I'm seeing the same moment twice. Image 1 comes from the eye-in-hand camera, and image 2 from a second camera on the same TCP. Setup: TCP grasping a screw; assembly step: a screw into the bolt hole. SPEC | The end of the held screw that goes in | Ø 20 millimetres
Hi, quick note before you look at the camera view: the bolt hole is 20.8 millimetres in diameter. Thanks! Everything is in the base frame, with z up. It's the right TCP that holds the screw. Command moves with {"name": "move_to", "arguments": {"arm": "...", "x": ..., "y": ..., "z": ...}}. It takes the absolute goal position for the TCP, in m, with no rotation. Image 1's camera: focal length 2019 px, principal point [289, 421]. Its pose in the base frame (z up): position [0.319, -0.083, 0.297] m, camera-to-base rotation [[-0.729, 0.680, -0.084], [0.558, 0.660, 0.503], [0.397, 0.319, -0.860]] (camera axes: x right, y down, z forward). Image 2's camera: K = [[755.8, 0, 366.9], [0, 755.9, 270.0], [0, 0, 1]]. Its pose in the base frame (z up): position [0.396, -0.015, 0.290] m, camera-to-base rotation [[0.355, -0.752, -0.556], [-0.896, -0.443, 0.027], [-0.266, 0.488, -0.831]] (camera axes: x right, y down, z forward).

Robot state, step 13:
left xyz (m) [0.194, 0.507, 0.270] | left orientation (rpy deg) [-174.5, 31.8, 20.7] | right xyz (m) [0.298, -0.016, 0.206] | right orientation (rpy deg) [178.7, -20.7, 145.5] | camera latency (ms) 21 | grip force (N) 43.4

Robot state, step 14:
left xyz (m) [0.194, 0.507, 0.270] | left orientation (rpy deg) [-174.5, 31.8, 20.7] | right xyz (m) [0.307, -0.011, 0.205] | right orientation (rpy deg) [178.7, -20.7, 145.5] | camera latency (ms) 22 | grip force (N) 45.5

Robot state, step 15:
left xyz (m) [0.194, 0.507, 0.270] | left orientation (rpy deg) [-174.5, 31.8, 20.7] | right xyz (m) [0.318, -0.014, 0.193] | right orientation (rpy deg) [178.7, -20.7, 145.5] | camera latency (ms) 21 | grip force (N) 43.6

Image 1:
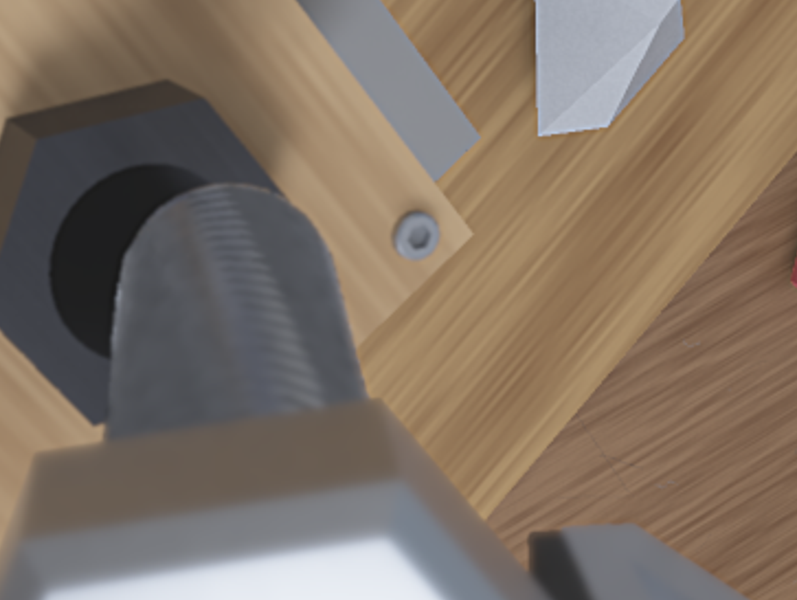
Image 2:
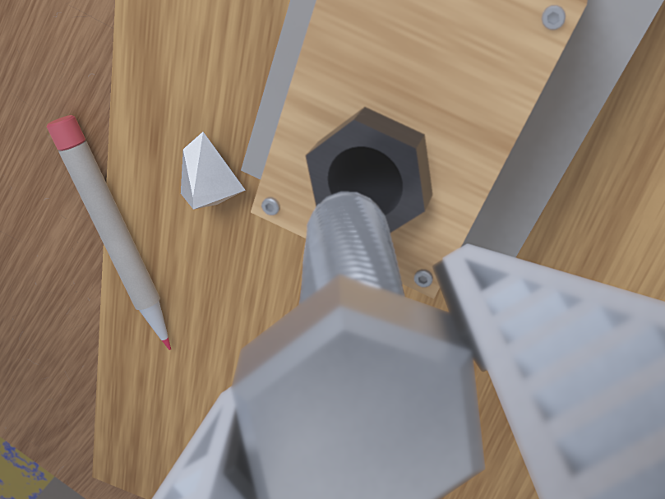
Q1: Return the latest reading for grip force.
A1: 43.6 N
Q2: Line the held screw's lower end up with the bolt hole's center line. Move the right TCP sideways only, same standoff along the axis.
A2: {"name": "move_to", "arguments": {"arm": "right", "x": 0.320, "y": -0.011, "z": 0.193}}
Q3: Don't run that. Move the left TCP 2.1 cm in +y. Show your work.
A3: Now at [0.194, 0.507, 0.270]
Move by [0.000, 0.021, 0.000]
x: 0.194 + 0.000 = 0.194
y: 0.507 + 0.021 = 0.528
z: 0.270 + 0.000 = 0.270
So: {"name": "move_to", "arguments": {"arm": "left", "x": 0.194, "y": 0.528, "z": 0.270}}
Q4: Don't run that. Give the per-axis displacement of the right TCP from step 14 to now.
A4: [0.011, -0.003, -0.012]
